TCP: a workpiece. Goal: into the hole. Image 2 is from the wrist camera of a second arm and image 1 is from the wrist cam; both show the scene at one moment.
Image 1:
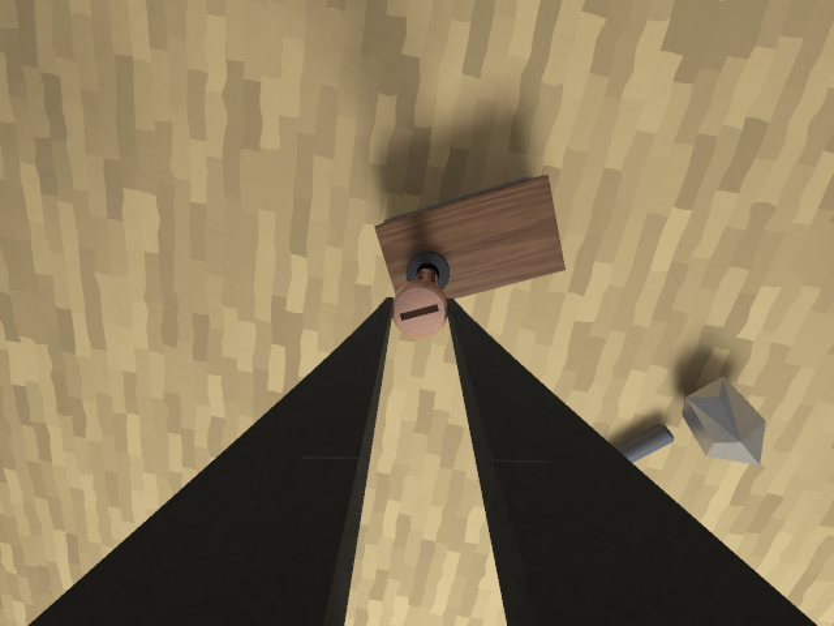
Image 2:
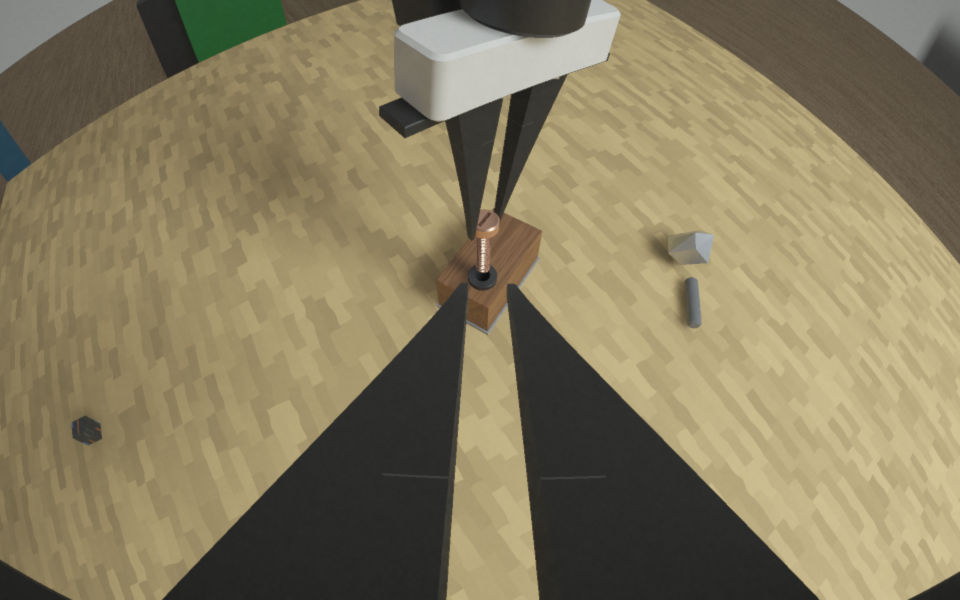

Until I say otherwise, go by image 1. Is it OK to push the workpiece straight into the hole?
Yes. It's lined up and straight, so slide it straight in.
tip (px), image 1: (427, 278)
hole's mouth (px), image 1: (427, 274)
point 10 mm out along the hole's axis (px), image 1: (426, 278)
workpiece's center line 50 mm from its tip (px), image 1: (419, 309)
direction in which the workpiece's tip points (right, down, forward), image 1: [0.07, -0.30, 0.95]
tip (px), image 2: (483, 267)
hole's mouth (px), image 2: (482, 275)
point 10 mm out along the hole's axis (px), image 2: (482, 267)
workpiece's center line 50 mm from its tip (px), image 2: (484, 222)
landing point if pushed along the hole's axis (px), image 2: (482, 274)
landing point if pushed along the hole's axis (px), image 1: (428, 274)
